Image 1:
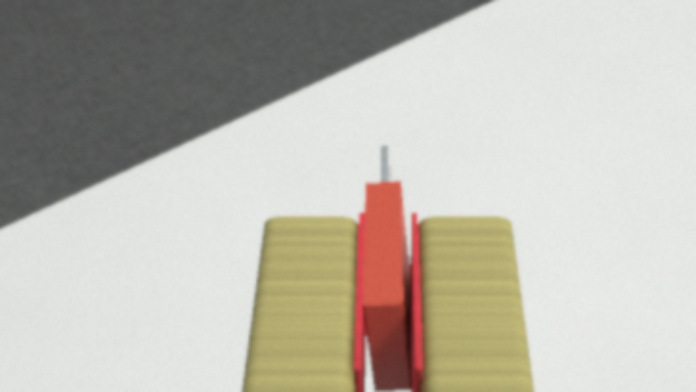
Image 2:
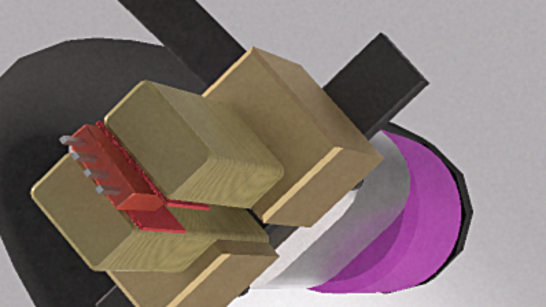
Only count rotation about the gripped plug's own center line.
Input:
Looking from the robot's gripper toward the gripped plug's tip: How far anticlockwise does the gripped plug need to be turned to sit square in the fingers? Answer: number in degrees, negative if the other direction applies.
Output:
-5
